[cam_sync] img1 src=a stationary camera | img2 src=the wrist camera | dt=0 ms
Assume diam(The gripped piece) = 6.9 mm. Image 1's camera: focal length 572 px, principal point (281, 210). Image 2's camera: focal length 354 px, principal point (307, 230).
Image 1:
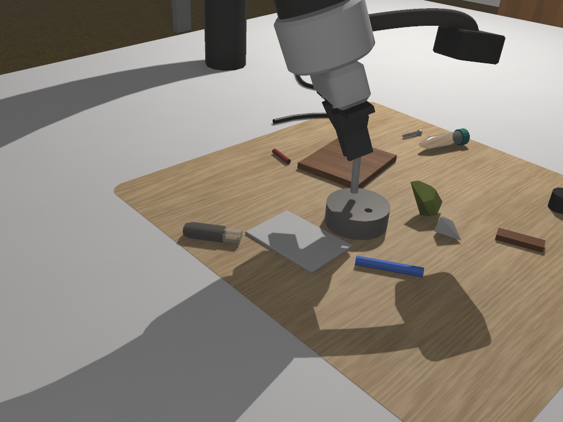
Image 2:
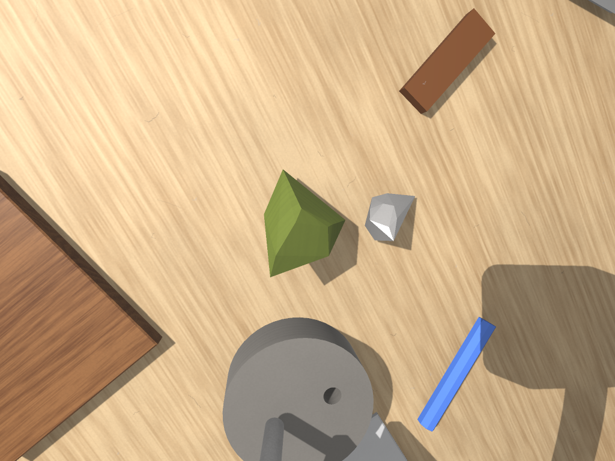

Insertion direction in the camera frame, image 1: [-0.04, 0.85, 0.53]
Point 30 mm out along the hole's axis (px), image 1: (372, 181)
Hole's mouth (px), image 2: (332, 395)
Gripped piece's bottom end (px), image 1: (354, 192)
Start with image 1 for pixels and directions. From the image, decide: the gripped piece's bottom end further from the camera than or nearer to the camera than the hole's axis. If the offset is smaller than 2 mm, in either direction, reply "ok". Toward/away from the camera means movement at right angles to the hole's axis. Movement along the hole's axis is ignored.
Further
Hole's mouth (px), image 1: (368, 210)
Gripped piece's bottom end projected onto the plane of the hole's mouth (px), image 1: (353, 198)
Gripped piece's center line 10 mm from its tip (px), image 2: (272, 446)
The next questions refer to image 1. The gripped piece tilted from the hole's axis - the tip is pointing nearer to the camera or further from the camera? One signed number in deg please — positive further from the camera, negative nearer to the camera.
-7
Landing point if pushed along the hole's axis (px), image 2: (273, 414)
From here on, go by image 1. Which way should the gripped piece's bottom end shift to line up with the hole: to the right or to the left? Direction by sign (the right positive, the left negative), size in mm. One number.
15
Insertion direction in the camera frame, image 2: [-0.14, -0.14, 0.98]
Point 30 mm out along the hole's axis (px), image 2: (352, 455)
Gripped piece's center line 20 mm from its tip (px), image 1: (355, 171)
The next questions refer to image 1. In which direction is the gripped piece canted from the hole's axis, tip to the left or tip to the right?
Right
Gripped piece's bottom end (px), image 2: (274, 426)
